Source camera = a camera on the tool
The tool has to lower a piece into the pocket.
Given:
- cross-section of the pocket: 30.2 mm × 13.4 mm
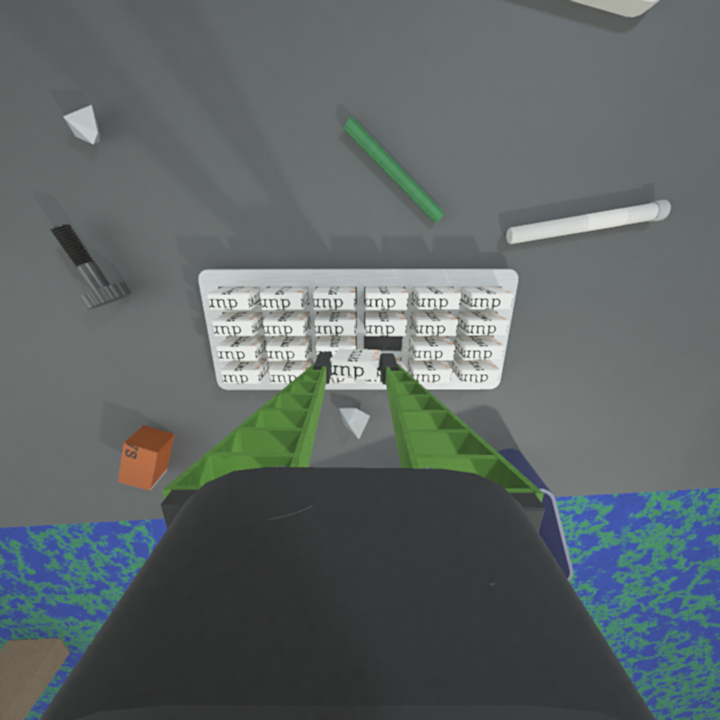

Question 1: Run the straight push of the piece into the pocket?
Not yet. Swing the piece's rear end 5° right and 9° away from the camera, pivoting on its leading end. Move the piece 17.9 mm right and 4.4 mm away from the camera. Then guide it straight in.
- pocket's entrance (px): (383, 343)
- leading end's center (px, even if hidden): (359, 357)
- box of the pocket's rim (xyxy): [363, 335, 402, 351]
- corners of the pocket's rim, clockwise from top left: (363, 335), (402, 335), (402, 351), (363, 351)
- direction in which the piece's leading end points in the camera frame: [0.10, -0.23, 0.97]
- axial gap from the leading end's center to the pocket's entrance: 34.5 mm
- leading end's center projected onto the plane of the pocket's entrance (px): (359, 341)
